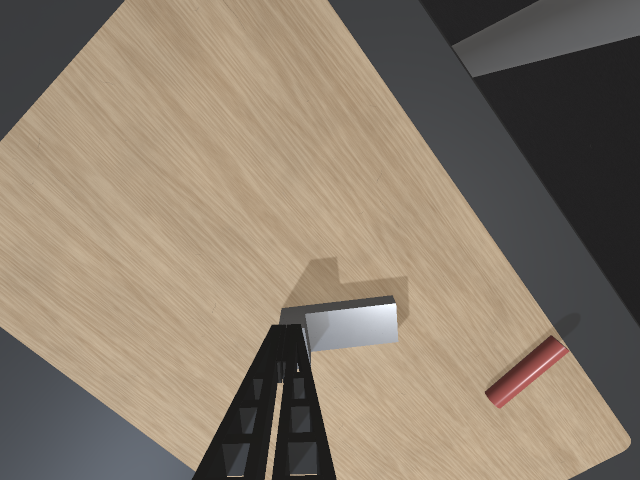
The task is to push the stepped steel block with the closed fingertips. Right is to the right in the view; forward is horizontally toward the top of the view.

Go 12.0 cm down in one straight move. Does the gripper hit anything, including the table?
No
